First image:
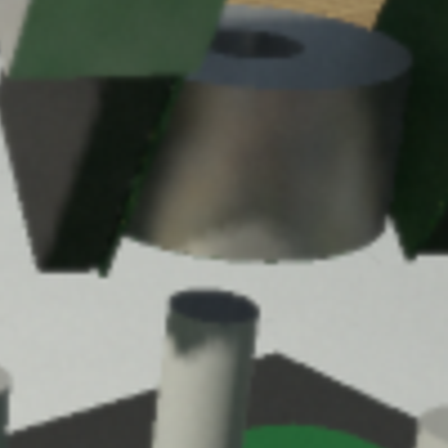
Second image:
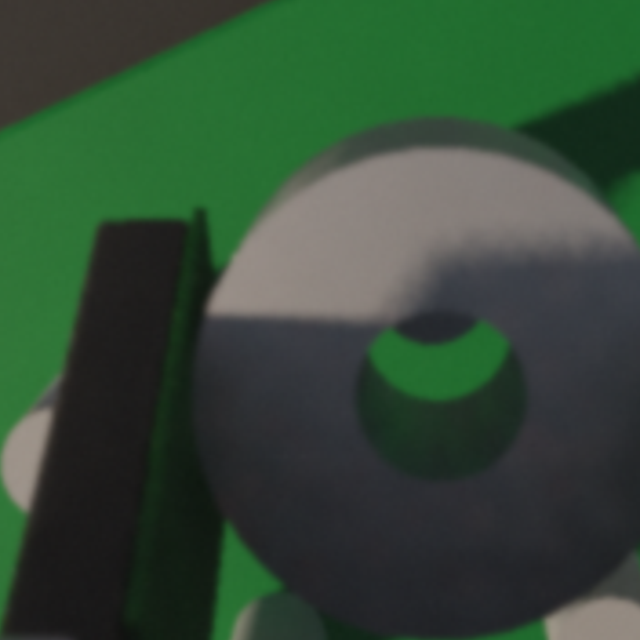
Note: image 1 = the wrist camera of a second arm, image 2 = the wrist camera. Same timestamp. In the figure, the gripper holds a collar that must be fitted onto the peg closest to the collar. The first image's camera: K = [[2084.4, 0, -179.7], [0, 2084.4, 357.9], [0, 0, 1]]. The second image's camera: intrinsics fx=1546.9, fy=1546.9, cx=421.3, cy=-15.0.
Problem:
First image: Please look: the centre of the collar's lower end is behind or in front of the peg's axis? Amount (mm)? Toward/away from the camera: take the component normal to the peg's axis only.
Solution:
0.2 mm in front
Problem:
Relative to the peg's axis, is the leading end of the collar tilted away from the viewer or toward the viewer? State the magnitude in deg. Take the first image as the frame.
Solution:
0 degrees
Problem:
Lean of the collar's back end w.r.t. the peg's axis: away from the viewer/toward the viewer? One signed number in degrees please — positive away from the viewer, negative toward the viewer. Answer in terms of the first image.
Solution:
0
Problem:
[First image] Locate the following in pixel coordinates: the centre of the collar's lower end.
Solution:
[229, 208]
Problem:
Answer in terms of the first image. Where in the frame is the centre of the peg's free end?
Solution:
[213, 305]
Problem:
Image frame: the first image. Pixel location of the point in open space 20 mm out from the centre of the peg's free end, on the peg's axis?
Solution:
[234, 126]
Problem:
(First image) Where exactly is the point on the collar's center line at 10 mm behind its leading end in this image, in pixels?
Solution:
[240, 115]
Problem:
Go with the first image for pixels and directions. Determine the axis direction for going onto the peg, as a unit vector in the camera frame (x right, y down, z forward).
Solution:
[-0.03, 0.91, 0.41]
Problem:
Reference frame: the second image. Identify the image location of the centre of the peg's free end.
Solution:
[432, 287]
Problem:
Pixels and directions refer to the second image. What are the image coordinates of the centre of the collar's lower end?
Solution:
[437, 326]
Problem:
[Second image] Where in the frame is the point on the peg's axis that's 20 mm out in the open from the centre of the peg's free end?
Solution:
[433, 354]
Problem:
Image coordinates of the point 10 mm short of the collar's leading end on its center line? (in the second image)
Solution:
[439, 363]
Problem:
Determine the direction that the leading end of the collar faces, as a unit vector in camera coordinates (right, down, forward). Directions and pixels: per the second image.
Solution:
[0.00, -0.03, 1.00]
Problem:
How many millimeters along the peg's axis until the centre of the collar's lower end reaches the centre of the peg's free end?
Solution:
11.2 mm
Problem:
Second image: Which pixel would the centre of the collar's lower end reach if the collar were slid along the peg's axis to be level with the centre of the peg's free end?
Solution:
[436, 292]
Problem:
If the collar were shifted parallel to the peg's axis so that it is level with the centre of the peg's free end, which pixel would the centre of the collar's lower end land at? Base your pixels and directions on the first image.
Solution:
[218, 307]
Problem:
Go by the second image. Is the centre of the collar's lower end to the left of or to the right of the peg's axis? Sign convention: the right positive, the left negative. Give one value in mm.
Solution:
+0.3
